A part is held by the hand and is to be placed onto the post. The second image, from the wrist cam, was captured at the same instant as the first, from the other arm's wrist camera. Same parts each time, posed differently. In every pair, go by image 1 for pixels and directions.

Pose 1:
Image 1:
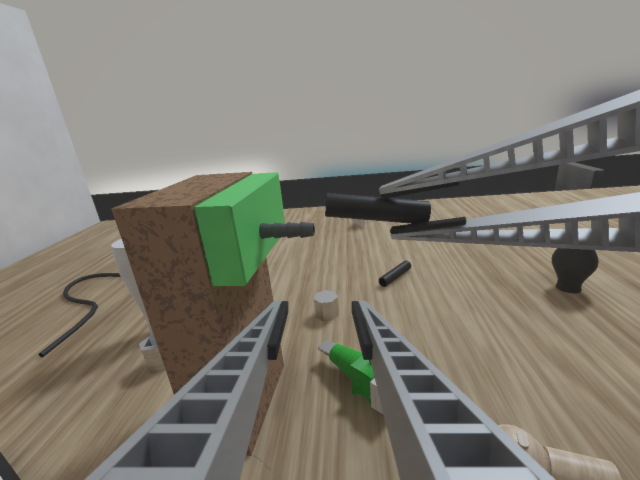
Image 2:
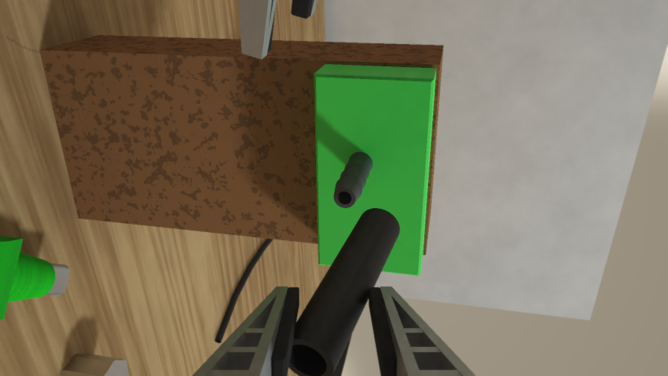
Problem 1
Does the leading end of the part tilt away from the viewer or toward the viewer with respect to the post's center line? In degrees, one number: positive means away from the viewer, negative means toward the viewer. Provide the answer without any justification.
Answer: -9

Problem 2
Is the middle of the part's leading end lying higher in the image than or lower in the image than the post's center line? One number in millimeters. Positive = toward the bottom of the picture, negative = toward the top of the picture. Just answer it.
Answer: -11.5
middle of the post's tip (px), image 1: [313, 229]

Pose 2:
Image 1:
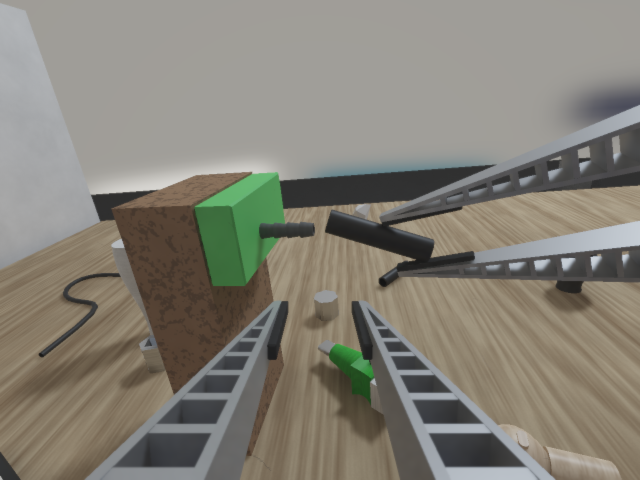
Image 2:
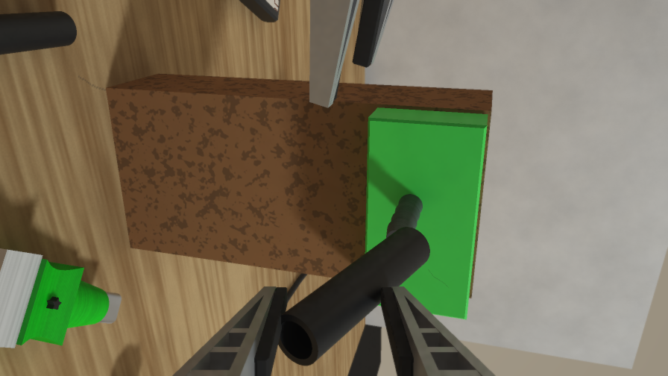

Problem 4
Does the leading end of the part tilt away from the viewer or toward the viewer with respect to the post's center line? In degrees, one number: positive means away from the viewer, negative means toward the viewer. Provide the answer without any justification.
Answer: -7

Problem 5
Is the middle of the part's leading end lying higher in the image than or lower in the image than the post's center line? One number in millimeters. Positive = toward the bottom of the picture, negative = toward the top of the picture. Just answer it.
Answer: -3.9
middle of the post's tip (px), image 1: [313, 229]
